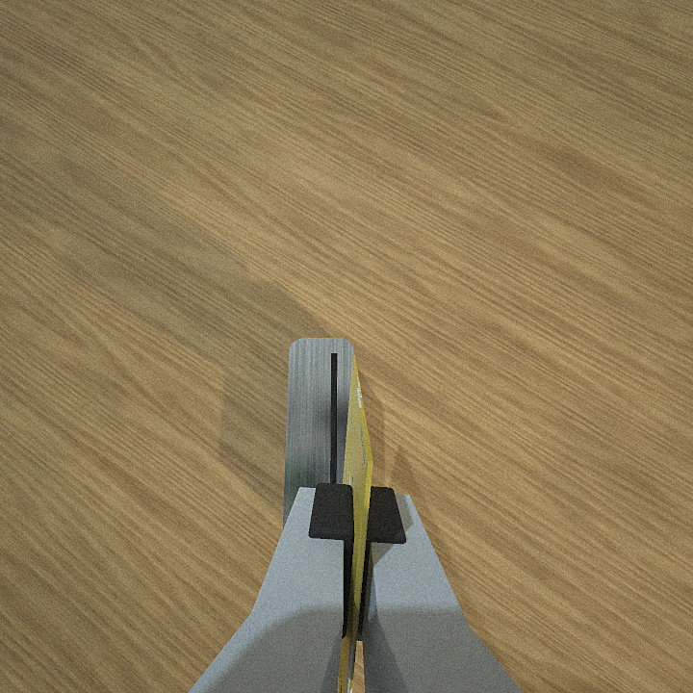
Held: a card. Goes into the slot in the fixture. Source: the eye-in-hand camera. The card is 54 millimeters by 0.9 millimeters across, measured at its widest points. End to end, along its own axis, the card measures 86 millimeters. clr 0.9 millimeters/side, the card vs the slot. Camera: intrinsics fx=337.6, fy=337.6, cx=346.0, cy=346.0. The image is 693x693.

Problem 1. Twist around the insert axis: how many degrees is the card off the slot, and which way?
5°, clockwise
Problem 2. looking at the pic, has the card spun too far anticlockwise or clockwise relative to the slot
clockwise
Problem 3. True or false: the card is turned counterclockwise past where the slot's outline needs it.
False
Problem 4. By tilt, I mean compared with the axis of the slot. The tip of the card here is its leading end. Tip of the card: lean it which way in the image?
Right
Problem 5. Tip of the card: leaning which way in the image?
Left
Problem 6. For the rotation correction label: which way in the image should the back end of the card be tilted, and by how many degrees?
Left, 2°
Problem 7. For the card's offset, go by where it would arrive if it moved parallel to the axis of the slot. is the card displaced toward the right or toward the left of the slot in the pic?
toward the right
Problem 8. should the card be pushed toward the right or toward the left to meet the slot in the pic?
toward the left
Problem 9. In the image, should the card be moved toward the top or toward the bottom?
Top
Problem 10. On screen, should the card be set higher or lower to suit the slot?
higher
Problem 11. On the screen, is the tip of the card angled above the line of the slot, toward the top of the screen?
Yes
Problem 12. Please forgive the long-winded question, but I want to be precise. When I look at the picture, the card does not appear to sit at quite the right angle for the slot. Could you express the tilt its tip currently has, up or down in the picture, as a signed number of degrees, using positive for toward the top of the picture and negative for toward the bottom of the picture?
+19°
